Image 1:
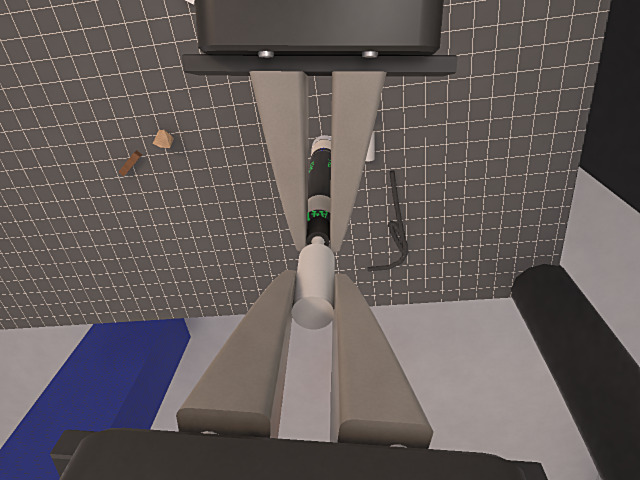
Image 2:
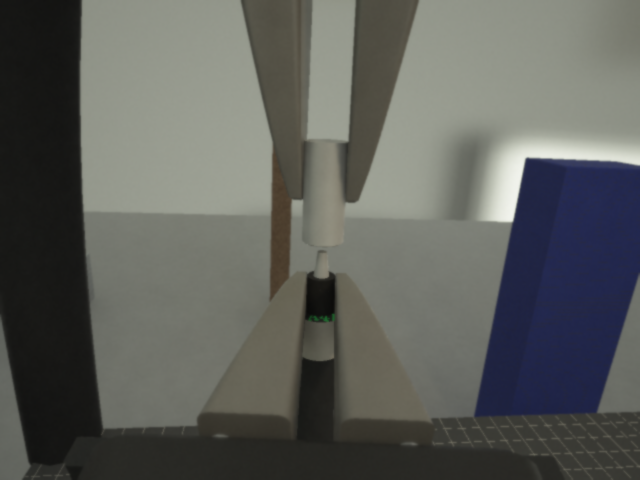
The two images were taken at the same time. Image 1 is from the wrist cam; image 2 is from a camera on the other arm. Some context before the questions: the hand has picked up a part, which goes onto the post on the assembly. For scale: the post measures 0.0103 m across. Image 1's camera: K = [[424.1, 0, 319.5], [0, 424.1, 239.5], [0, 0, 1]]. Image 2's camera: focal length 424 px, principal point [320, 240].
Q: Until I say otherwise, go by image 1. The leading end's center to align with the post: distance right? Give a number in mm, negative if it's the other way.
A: 0.0

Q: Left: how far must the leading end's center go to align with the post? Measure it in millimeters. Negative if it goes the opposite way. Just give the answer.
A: 0.0

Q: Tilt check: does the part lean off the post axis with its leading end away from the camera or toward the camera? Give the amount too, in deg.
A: 0 degrees

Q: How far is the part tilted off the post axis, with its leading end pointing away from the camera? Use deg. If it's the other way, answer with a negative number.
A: 0

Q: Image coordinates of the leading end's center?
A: [316, 258]

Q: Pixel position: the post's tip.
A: [317, 253]

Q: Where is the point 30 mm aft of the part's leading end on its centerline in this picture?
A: [313, 310]

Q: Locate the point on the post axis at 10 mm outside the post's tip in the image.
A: [316, 267]

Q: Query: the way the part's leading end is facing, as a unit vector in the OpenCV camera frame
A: [0.03, -0.51, 0.86]

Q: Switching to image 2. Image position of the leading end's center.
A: [322, 240]

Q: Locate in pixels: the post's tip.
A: [322, 251]

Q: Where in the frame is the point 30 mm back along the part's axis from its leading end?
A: [326, 145]

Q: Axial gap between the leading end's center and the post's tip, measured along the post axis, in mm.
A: 3.7 mm

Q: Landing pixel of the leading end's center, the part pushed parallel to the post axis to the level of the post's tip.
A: [322, 251]

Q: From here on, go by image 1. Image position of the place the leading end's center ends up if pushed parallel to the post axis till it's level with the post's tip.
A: [317, 253]
